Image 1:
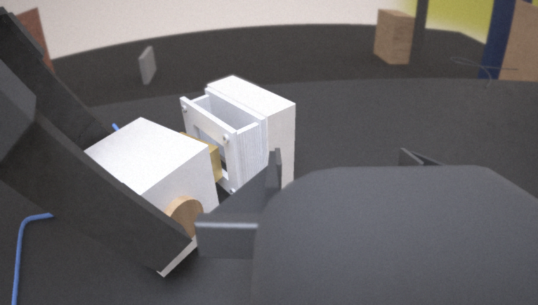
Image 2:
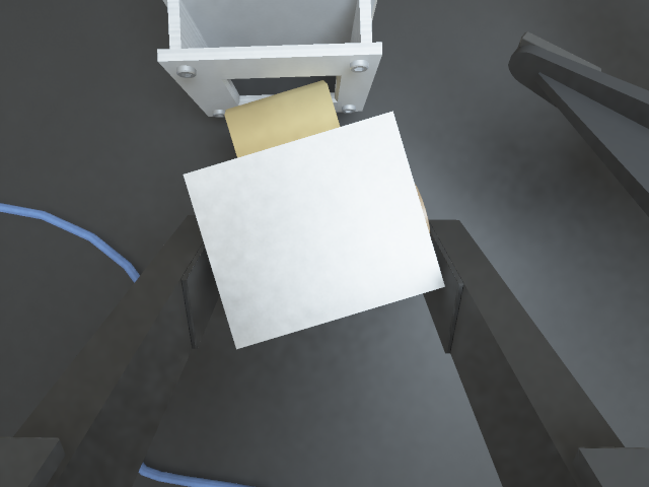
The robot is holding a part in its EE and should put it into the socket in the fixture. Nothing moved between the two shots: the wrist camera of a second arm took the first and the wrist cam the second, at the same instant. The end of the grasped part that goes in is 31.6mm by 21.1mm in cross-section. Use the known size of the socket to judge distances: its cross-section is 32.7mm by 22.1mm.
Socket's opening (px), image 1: (209, 151)
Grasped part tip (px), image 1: (202, 153)
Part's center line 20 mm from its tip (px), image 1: (178, 170)
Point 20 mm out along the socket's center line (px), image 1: (181, 165)
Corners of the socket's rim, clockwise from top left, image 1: (193, 125), (223, 147), (227, 178), (199, 154)
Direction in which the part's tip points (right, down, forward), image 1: [0.56, -0.49, 0.67]
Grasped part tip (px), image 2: (278, 105)
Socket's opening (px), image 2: (284, 91)
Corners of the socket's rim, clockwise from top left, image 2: (225, 80), (337, 76), (334, 101), (240, 104)
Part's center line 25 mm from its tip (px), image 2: (300, 180)
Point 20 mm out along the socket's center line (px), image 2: (287, 154)
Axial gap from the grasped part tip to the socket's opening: 4.1 mm
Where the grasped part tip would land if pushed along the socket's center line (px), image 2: (277, 92)
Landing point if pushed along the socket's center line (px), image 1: (208, 150)
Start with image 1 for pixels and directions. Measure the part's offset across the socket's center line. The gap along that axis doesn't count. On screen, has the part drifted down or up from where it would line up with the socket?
Up
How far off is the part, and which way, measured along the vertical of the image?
1.0 mm toward the top
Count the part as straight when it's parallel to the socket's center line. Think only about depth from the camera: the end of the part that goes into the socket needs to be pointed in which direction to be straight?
Toward the camera
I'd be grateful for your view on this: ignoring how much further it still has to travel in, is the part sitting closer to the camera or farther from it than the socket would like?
farther
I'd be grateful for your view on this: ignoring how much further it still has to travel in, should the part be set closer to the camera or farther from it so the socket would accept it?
closer
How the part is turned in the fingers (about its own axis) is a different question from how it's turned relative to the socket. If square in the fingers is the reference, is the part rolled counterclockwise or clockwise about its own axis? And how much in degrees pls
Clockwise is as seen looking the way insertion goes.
0 degrees
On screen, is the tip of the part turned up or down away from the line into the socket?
up
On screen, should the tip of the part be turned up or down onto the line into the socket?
down
